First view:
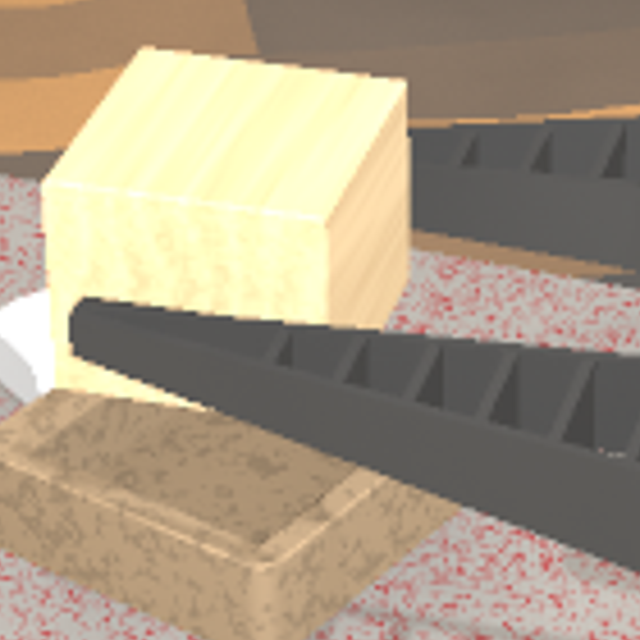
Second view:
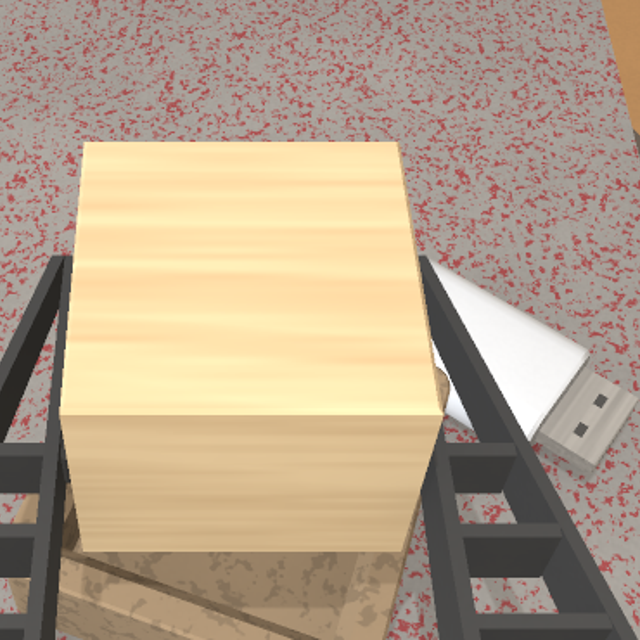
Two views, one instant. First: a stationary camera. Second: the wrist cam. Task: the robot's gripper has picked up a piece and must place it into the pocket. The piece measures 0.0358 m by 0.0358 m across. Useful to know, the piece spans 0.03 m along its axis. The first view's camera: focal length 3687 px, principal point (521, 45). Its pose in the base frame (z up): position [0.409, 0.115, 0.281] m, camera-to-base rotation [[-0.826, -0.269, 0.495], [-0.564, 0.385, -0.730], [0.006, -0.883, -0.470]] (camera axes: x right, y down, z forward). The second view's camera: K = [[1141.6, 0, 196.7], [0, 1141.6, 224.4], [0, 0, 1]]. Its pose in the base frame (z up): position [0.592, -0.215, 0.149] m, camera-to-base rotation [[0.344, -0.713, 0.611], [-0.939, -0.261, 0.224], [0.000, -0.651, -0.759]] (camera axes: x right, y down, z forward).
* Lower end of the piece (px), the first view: (236, 334)
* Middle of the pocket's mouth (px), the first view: (232, 417)
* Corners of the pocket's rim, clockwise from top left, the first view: (31, 437), (210, 312), (430, 398), (257, 533)
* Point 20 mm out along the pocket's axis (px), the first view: (227, 286)
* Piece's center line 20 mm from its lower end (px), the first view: (231, 199)
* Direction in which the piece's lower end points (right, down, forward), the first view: [-0.01, 0.88, 0.47]
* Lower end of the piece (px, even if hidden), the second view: (238, 415)
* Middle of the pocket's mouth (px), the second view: (237, 460)
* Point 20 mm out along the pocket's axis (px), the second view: (242, 377)
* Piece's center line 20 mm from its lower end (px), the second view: (243, 320)
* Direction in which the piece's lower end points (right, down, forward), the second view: [0.00, 0.65, 0.76]
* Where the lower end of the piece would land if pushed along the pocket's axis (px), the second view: (235, 467)
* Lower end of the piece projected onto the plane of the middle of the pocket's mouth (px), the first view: (239, 420)
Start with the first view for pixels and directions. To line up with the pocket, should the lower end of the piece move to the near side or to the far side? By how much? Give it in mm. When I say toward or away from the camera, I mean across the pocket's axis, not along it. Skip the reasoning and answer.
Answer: Far side, 0.6 mm
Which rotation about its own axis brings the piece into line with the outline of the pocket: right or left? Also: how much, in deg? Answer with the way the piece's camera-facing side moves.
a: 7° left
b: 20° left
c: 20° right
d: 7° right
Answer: b
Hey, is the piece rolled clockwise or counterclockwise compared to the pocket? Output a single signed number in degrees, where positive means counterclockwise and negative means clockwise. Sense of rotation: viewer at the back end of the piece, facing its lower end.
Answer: +20
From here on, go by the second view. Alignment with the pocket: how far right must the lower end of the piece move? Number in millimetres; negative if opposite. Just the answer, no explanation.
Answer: +0.2
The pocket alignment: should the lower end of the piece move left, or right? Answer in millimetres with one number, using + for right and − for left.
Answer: +0.2
